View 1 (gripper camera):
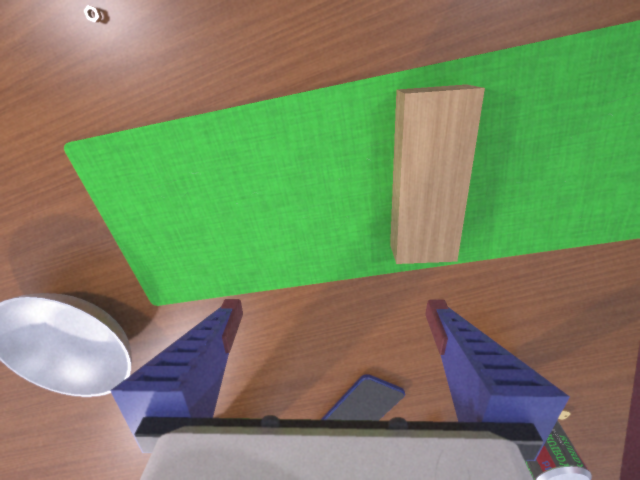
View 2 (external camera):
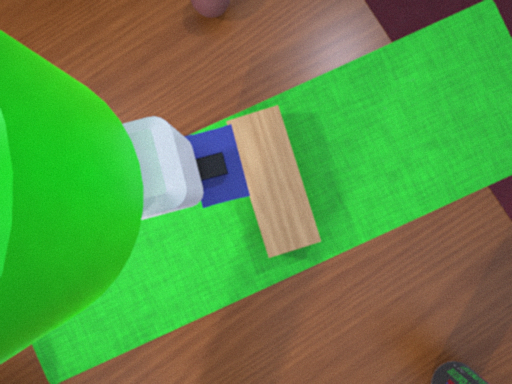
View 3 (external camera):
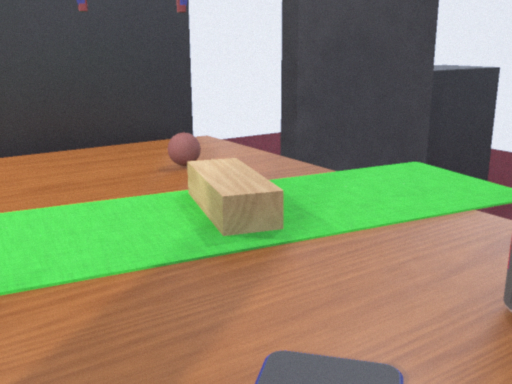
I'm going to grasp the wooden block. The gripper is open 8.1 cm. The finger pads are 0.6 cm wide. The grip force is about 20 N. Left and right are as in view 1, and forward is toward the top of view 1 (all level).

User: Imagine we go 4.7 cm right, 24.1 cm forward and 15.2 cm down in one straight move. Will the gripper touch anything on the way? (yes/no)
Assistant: no
